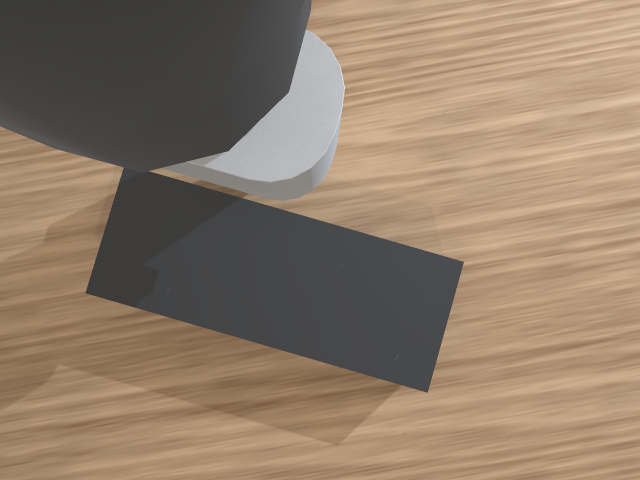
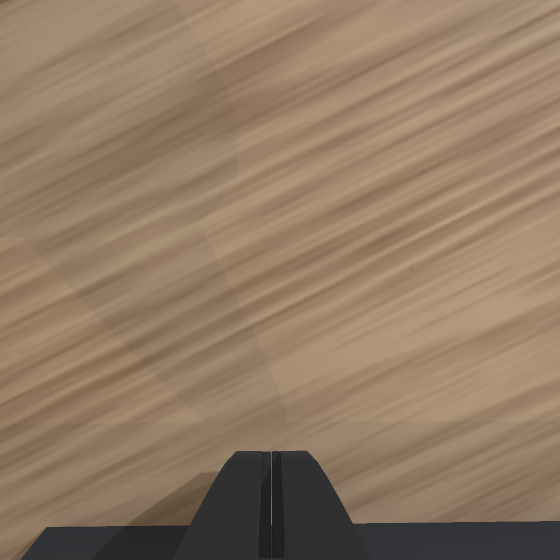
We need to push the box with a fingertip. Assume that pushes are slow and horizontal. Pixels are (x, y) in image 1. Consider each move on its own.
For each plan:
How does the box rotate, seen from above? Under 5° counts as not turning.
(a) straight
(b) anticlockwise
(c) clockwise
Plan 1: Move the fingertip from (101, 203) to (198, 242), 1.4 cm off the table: a
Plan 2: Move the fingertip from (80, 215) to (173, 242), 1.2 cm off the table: a
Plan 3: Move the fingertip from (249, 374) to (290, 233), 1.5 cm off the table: a
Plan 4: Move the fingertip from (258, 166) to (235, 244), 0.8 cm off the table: b
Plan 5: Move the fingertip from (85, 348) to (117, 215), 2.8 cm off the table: c
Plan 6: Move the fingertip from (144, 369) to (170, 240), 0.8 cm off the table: c
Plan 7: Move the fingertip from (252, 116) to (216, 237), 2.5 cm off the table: b
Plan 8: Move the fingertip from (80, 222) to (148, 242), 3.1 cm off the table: a
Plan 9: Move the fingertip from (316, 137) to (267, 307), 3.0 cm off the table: a
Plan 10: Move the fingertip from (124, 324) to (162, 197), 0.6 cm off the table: c
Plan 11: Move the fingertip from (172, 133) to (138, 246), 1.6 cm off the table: b
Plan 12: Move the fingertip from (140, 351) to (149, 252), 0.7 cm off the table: c
